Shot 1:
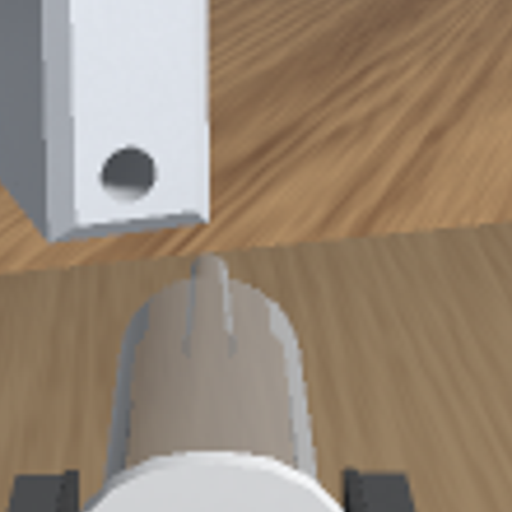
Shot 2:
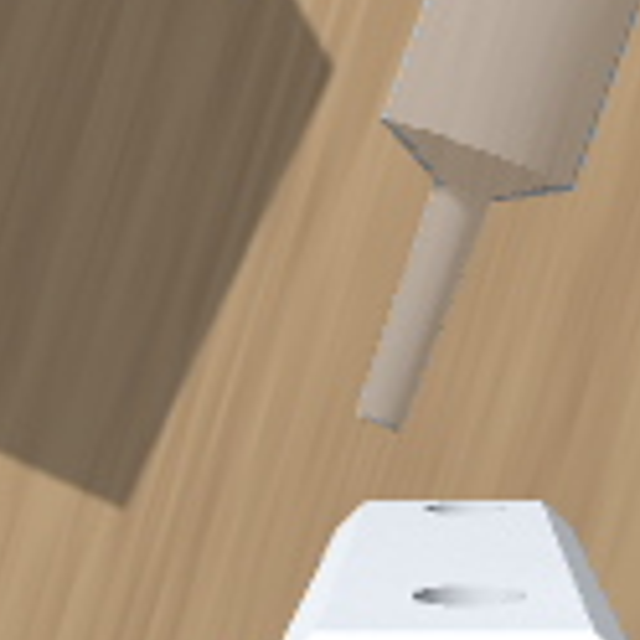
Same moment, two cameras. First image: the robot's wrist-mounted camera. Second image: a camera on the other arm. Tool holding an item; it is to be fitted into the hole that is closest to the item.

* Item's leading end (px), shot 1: [208, 270]
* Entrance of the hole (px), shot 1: [128, 175]
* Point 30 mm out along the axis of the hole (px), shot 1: [236, 278]
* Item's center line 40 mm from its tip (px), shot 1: [210, 461]
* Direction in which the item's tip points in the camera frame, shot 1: [0.01, -0.19, 0.98]
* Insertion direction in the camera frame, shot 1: [-0.34, -0.19, 0.92]
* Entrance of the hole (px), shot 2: [465, 508]
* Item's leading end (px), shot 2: [377, 422]
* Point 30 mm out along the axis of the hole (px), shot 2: [465, 89]
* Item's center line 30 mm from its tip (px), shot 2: [512, 56]
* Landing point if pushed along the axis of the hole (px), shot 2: [377, 492]
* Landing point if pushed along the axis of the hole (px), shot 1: [190, 253]
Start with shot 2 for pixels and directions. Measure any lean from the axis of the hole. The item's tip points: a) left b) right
a
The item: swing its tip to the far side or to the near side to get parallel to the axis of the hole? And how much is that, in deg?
Near side, 1 degree
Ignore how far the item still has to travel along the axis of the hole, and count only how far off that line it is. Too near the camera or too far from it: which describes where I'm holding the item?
Too far from it.
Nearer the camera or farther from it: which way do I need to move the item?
Nearer the camera.
